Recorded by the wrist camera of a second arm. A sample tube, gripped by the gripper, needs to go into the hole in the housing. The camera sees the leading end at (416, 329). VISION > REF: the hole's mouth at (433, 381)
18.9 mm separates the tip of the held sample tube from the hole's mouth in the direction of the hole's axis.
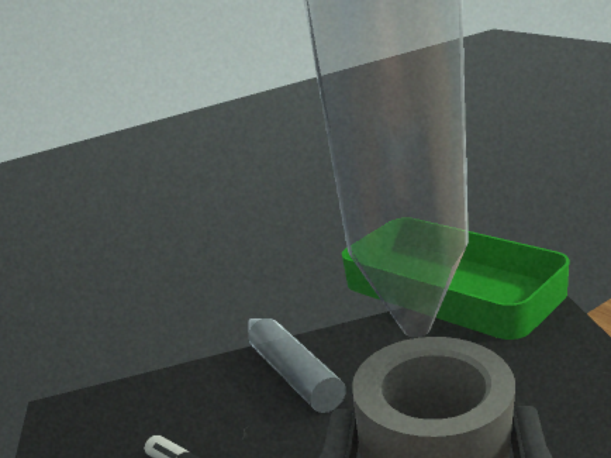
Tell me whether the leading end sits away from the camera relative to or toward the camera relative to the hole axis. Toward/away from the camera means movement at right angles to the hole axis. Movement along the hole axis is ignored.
Toward
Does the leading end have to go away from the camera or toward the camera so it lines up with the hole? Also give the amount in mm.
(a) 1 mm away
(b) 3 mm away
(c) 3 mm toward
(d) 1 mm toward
b
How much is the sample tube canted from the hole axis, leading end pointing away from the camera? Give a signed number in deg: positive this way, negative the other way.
4
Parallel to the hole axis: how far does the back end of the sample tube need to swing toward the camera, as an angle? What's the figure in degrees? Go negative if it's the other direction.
-4
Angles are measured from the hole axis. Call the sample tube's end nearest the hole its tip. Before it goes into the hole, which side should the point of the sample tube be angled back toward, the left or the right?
It should be angled back toward the left.
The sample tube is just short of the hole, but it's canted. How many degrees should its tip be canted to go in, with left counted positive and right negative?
+3°
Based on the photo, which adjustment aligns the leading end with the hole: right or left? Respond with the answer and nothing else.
Right
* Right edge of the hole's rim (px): (486, 380)
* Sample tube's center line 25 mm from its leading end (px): (407, 236)
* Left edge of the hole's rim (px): (381, 383)
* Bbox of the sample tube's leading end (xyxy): [403, 321, 430, 337]
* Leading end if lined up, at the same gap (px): (432, 321)
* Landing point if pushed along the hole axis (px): (418, 389)
